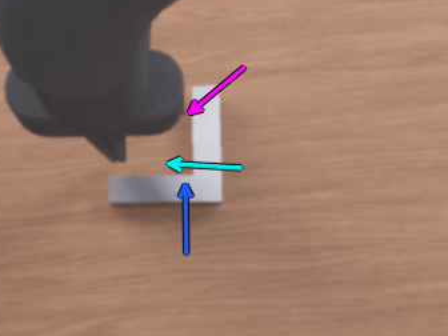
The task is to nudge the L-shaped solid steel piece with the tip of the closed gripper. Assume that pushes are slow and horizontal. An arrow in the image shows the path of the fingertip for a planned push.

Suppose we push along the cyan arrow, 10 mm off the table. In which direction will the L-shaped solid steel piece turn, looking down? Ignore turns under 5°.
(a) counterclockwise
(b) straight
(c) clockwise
b

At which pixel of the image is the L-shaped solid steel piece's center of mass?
(184, 164)

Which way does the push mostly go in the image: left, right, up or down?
left

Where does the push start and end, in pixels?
From (240, 167) to (169, 163)
